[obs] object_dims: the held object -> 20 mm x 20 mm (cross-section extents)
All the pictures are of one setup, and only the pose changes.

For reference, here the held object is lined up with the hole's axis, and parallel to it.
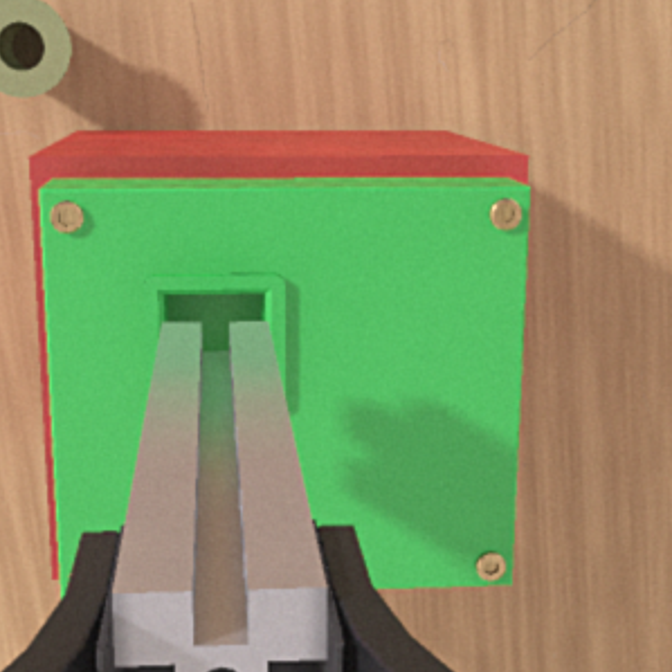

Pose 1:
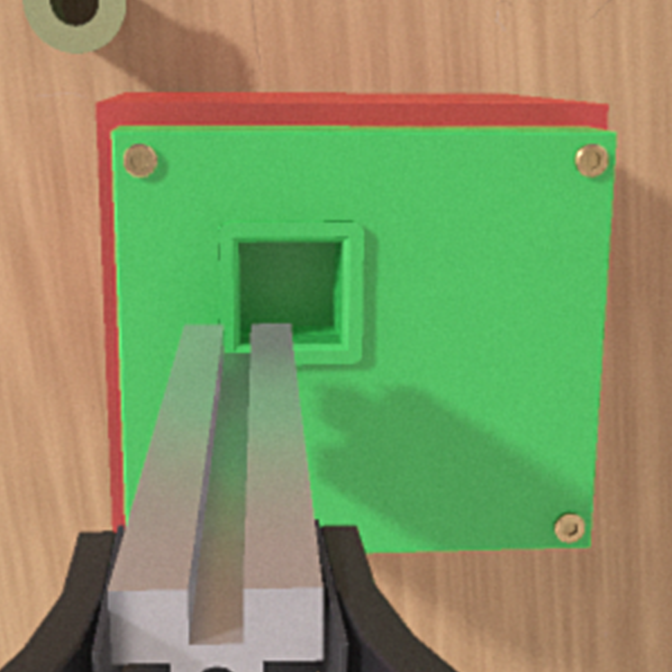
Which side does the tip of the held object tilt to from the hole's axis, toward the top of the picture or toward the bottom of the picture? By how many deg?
down, 0.1°
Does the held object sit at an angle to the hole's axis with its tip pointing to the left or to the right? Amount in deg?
right, 2.1°
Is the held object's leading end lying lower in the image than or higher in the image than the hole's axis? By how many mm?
lower, 12 mm
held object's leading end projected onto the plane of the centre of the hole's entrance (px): [236, 354]
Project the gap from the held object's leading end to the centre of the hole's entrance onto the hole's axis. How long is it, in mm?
Unclear from nearly end-on: probably 0 to 25 mm. A look from the side would settle it.

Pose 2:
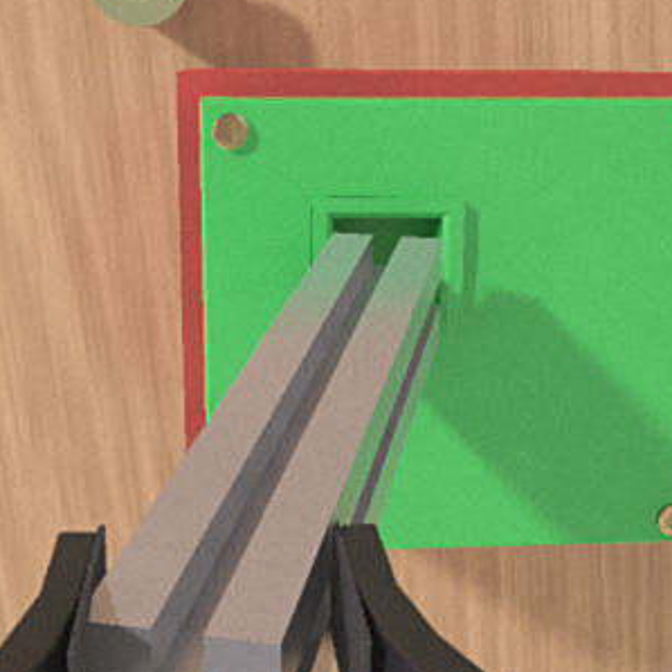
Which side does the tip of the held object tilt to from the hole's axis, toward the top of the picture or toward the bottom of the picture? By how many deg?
up, 9.6°
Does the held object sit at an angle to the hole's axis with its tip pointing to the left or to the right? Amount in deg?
right, 16.6°
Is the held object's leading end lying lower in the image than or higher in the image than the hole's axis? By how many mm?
lower, 1 mm
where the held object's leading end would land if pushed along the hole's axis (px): [379, 279]
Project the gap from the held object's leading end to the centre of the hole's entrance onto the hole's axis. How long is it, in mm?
Unclear from nearly end-on: probably 0 to 16 mm. A look from the side would settle it.

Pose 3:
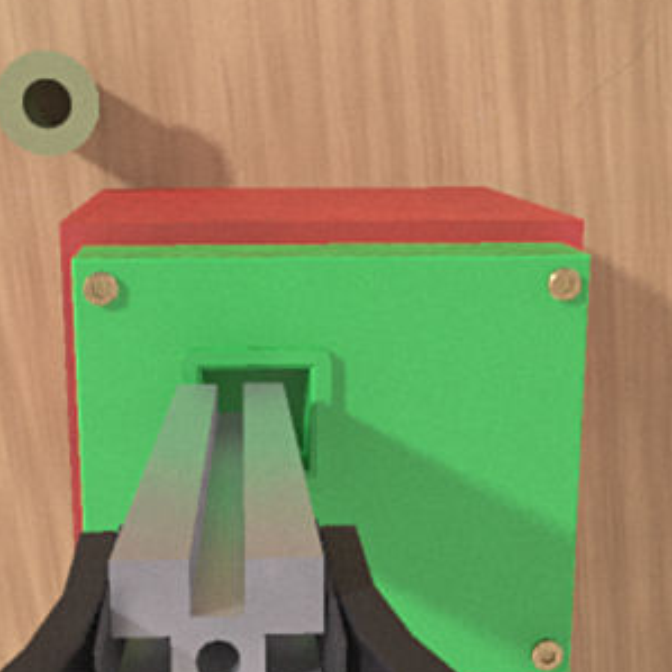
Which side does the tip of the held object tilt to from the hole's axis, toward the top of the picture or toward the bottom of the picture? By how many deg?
down, 5.1°
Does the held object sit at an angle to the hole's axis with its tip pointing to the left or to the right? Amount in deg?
right, 1.0°
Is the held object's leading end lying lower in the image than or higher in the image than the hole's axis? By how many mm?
lower, 1 mm
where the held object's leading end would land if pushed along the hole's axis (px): [231, 426]
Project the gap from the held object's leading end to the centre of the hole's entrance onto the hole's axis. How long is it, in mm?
Unclear from nearly end-on: probably 0 to 14 mm. A look from the side would settle it.

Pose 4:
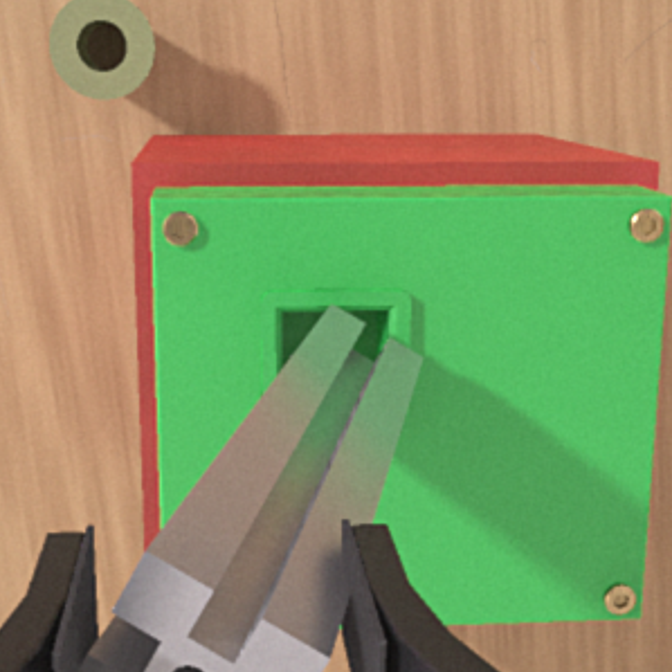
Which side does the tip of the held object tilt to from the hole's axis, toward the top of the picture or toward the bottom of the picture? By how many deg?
0.0°
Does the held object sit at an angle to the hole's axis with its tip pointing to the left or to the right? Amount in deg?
right, 13.3°
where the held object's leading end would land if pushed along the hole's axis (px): [347, 364]
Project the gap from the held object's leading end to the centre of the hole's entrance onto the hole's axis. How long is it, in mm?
Unclear from nearly end-on: probably 0 to 15 mm. A look from the side would settle it.
